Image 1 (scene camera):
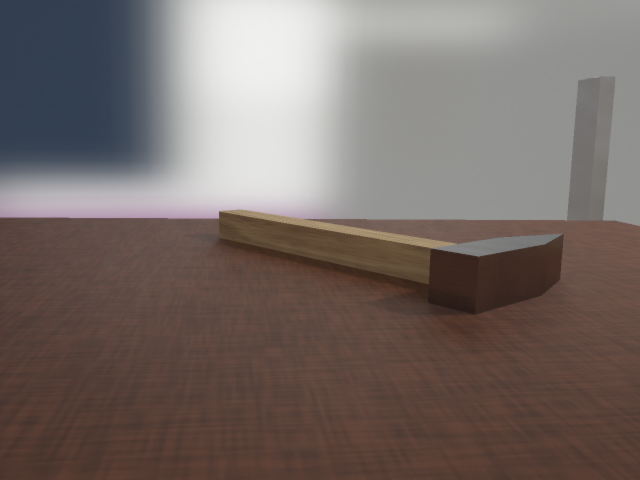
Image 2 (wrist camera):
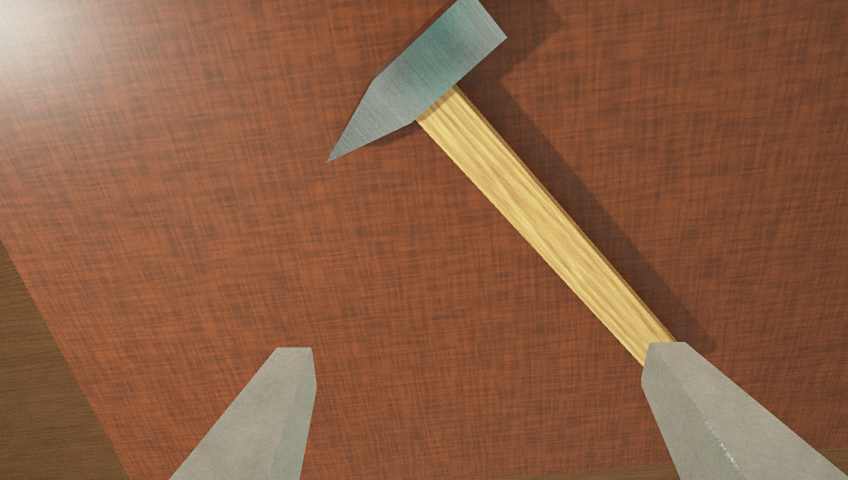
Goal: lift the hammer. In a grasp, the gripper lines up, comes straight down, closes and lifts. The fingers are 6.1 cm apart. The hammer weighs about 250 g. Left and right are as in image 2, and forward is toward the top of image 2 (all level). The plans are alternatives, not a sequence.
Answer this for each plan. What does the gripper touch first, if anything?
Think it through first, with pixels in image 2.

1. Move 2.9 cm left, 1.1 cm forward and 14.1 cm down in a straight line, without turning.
Path of the gripper's tip: (479, 364) to (372, 105)
Height above the table: 15.0 cm to 0.9 cm
After 13.8 cm, a finger hits the hammer at (454, 99).
Answer: The hammer

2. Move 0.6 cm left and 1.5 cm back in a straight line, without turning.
Path of the gripper's tip: (479, 364) to (443, 422)
Height above the table: 15.0 cm to 15.0 cm
Nothing is in the way.
Answer: Nothing

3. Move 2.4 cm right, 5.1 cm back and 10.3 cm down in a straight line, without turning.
Path of the gripper's tip: (479, 364) to (509, 290)
Height above the table: 15.0 cm to 4.7 cm
Nothing is in the way.
Answer: Nothing
